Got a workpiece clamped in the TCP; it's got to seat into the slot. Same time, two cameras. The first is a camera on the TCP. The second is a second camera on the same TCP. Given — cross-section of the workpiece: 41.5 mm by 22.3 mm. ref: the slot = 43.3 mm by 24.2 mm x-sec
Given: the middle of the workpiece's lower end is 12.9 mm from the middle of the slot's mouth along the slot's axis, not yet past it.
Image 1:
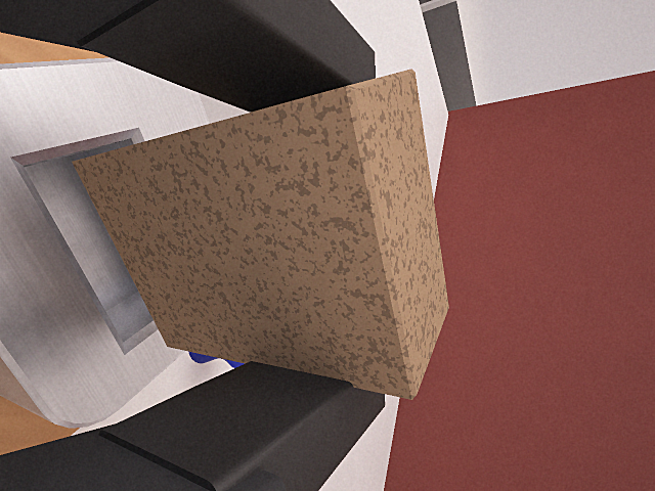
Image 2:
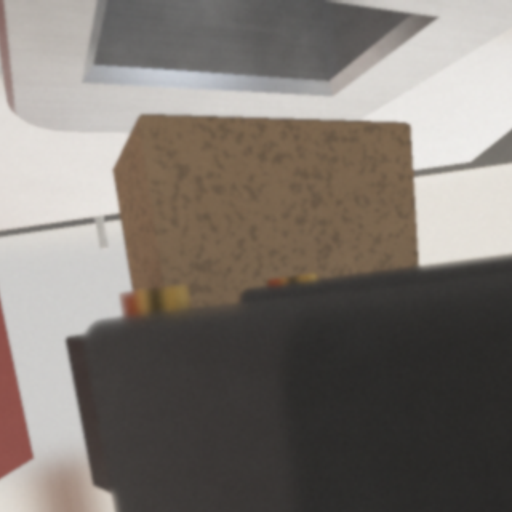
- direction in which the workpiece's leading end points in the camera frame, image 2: [-0.12, -0.98, -0.18]
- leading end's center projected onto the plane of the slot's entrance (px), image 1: (134, 240)
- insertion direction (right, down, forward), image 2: [-0.12, -0.98, -0.19]
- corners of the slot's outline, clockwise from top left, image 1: (27, 164), (135, 136), (201, 288), (127, 343)
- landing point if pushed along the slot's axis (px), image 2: (247, 52)
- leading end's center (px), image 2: (256, 143)

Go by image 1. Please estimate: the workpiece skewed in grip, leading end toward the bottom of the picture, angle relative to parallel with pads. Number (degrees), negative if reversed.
0
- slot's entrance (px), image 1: (131, 238)
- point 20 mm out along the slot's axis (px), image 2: (266, 190)

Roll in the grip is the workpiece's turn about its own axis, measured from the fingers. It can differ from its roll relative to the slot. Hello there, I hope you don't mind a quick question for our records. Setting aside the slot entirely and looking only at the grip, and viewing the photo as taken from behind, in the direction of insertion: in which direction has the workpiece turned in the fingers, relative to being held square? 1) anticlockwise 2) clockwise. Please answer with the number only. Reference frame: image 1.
1

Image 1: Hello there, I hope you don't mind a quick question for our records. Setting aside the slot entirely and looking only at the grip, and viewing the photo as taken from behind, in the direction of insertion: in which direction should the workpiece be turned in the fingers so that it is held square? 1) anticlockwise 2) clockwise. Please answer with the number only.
2
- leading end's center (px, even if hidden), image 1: (167, 239)

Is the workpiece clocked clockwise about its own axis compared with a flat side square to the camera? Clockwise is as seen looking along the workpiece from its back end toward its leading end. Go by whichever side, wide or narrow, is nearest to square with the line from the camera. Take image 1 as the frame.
no
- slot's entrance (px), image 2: (251, 51)
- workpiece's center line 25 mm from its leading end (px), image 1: (250, 237)
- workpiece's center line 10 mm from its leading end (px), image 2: (264, 210)
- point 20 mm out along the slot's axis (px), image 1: (186, 236)
